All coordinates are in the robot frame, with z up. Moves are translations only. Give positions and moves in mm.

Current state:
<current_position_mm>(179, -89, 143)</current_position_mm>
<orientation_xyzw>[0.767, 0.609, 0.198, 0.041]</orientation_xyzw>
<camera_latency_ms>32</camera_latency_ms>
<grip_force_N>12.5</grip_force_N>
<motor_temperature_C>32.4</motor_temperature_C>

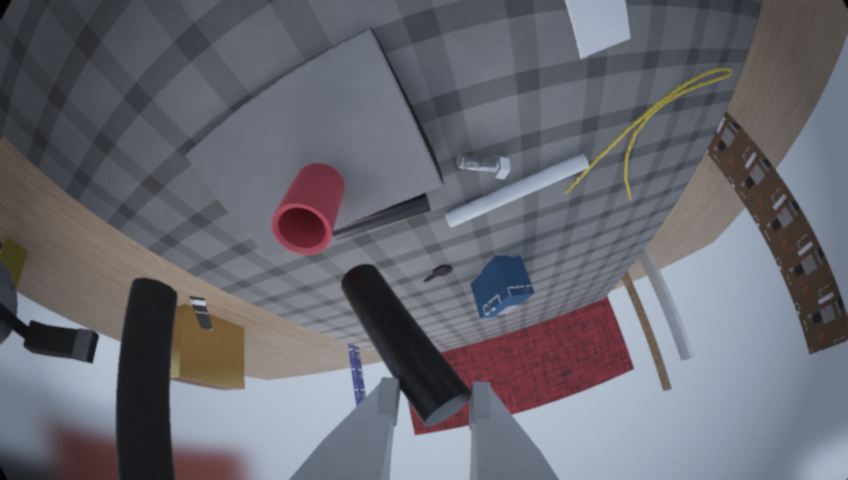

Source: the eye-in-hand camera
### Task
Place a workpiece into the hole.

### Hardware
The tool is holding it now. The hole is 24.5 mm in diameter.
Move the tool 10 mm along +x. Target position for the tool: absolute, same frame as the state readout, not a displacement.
(189, -89, 143)
